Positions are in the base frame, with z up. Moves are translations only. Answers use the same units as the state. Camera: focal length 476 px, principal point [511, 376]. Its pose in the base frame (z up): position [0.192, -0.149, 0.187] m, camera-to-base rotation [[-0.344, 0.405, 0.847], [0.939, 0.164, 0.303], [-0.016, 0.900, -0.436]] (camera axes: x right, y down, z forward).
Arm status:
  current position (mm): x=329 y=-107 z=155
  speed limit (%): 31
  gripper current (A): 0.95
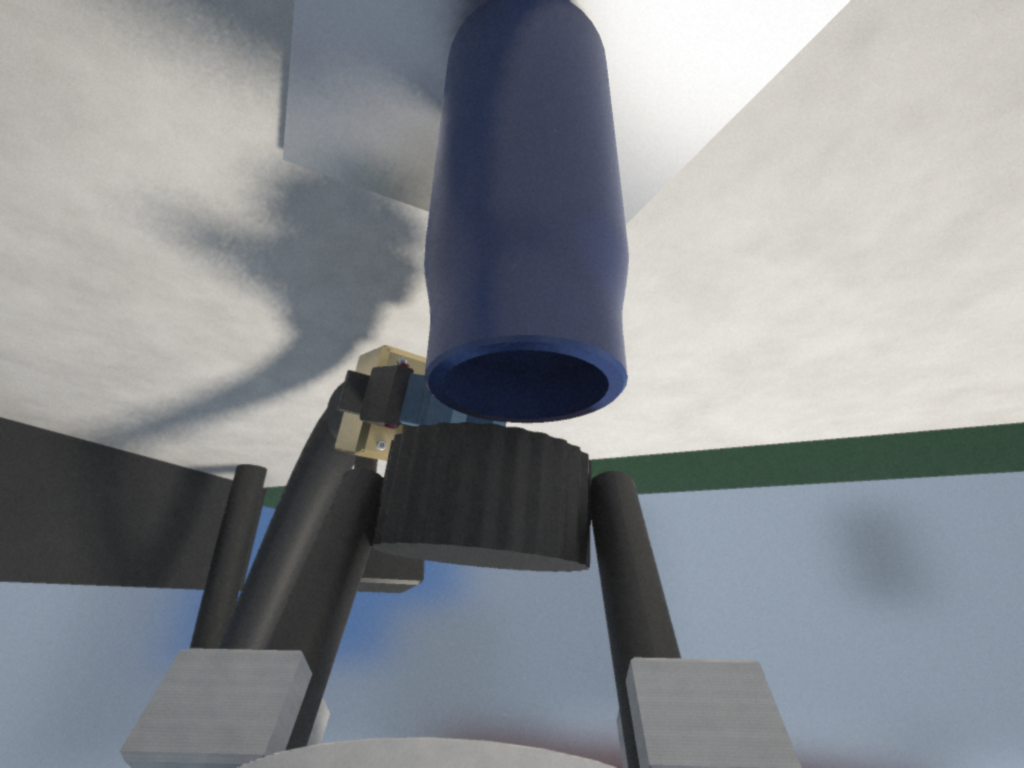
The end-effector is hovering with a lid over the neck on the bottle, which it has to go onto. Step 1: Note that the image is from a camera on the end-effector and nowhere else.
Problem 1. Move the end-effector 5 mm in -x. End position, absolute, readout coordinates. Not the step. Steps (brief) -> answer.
Now at x=329 y=-107 z=155
Move by x=-5 y=0 z=0
x: 329 - 5 = 324
y: -107 + 0 = -107
z: 155 + 0 = 155
Answer: x=324 y=-107 z=155
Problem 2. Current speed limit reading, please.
31%
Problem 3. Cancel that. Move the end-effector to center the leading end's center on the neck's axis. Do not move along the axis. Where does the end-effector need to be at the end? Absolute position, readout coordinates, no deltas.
x=302 y=-107 z=155
